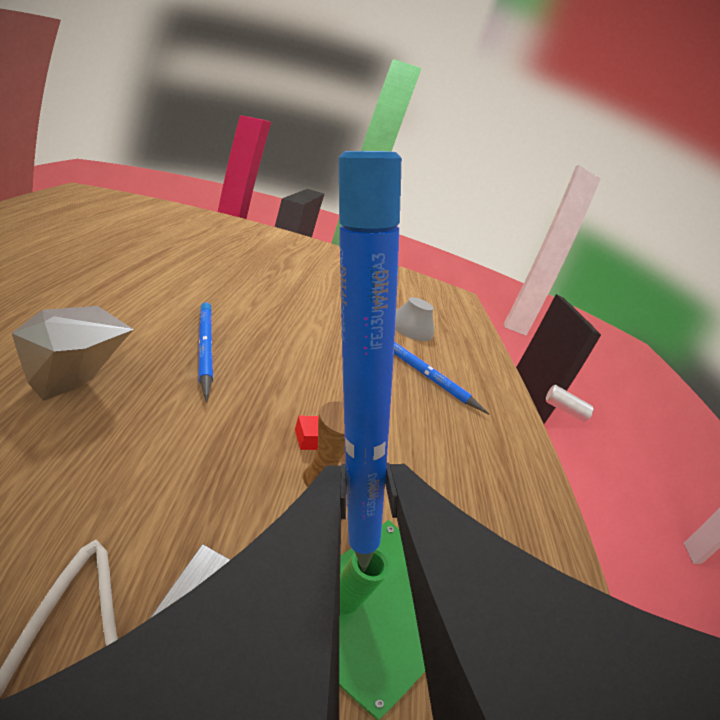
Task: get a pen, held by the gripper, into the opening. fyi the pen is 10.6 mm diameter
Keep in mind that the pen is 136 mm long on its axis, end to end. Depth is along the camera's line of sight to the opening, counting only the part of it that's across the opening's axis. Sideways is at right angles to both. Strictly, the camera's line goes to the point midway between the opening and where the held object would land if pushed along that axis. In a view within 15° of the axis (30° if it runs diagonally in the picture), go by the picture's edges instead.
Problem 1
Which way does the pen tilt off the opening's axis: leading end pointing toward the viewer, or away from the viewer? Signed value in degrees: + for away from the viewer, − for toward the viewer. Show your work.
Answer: Leading end at [363, 570]
50 mm back along its center line: [365, 493]
If it were straight, that would be at [417, 495]
The difference has a component of 21.9 px toward the viewer
At about 2.5 px/mm, that's 21.9 / 2.5 = 8.8 mm
Its rear end leans asin(8.8 / 50) = 10° that way, so its leading end points away from the viewer
So: 10
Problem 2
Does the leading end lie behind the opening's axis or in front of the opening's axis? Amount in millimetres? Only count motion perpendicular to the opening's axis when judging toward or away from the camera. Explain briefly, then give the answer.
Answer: Leading end at [363, 570], opening at [371, 562]
Gap along the axis ≈ 4.1 mm
Pushed straight in, it lands at [360, 575]
Its miss has a component of 16.7 px toward the viewer
Scale that way ≈ 2.07 px/mm
Offset = 16.7 / 2.07 = 8.1 mm
So: 8.1 mm in front
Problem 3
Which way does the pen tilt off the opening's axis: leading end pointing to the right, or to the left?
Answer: right
